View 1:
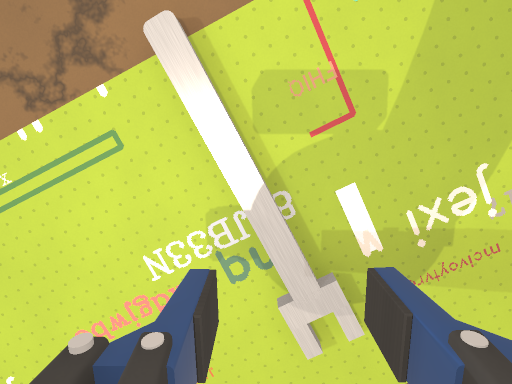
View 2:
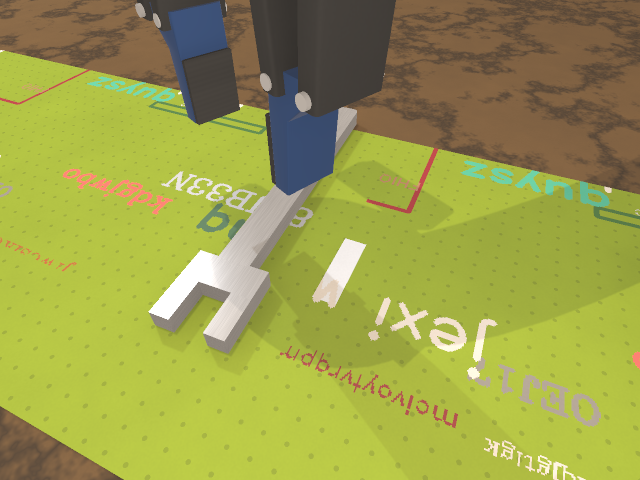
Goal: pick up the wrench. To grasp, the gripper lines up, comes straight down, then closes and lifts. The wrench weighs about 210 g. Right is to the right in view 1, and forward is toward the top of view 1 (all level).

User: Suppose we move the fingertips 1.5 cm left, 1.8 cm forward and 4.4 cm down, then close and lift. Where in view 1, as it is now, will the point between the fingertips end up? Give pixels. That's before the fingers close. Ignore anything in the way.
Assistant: (252, 211)

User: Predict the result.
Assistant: It's held firmly, and lifts cleanly.
